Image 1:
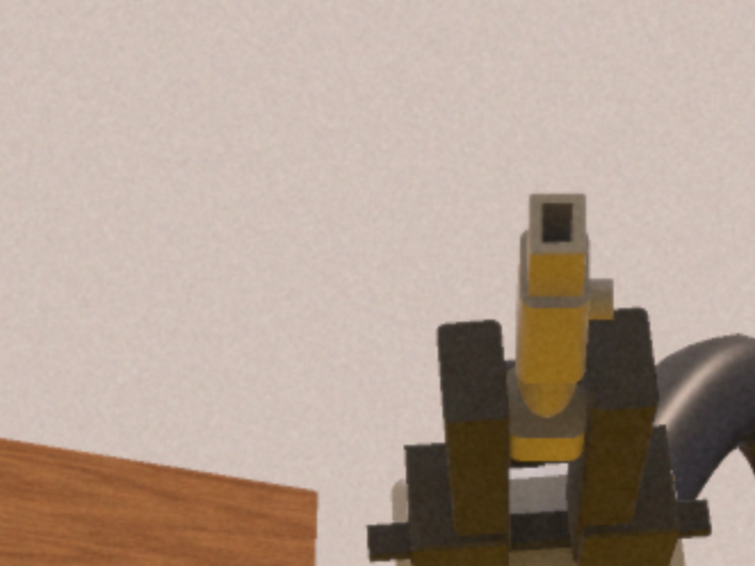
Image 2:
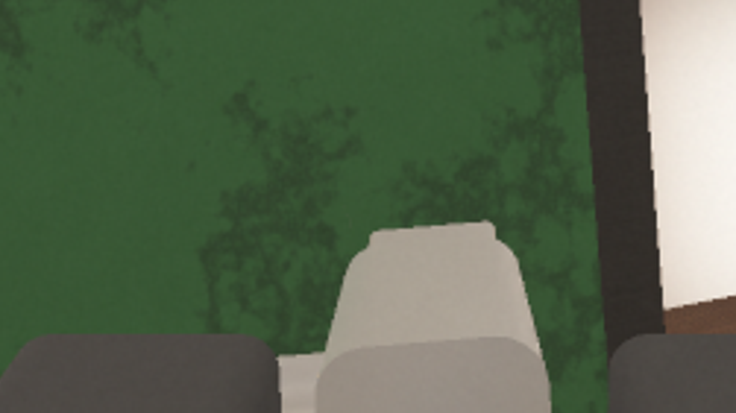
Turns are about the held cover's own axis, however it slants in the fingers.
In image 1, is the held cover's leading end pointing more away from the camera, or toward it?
Toward
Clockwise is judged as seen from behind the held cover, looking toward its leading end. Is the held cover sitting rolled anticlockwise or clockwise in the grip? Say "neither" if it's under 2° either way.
Anticlockwise
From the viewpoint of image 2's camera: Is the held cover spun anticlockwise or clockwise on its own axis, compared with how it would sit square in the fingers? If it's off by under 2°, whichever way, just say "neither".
Anticlockwise
